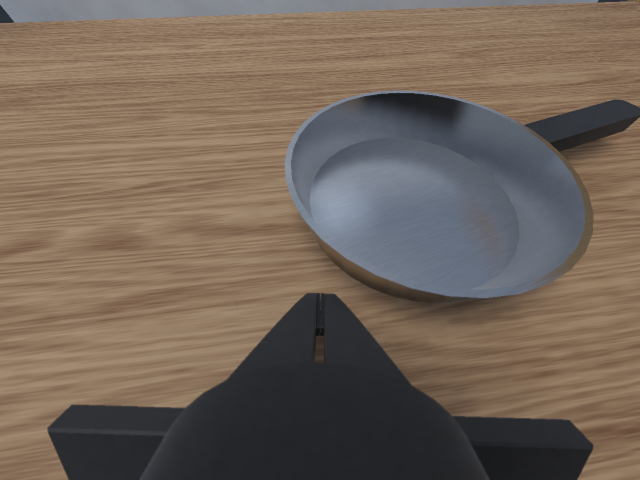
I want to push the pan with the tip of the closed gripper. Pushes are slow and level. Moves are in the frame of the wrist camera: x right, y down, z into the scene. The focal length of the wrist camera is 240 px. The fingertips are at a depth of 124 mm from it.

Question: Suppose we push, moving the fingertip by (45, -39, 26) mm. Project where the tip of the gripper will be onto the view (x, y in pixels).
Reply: (392, 224)

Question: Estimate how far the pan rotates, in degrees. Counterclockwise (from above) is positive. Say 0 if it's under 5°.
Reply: 0
